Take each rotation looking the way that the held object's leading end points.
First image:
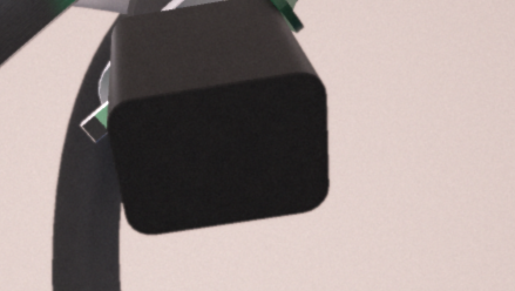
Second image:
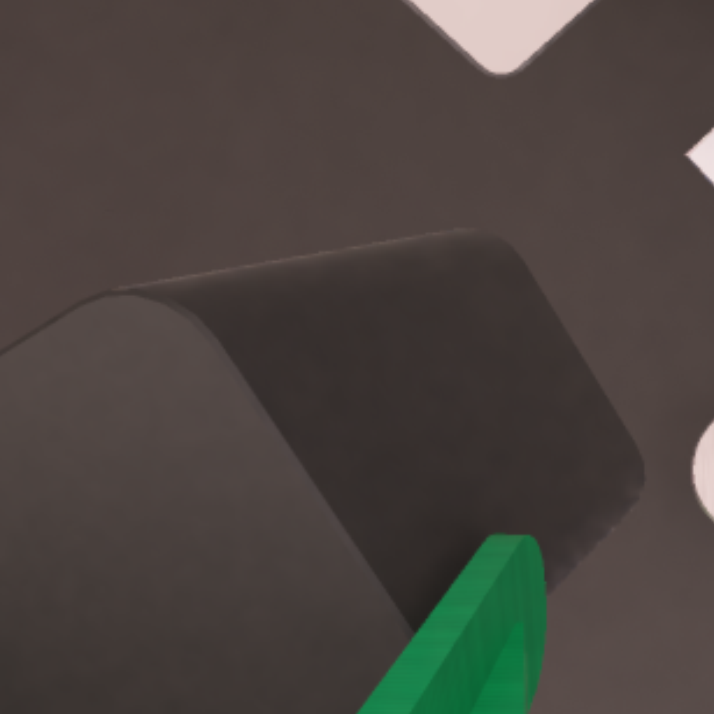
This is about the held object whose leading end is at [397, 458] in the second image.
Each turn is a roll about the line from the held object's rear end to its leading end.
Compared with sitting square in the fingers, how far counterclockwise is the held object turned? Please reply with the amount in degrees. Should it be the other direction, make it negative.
+31.3

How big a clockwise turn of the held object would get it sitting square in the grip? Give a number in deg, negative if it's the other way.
+31.3
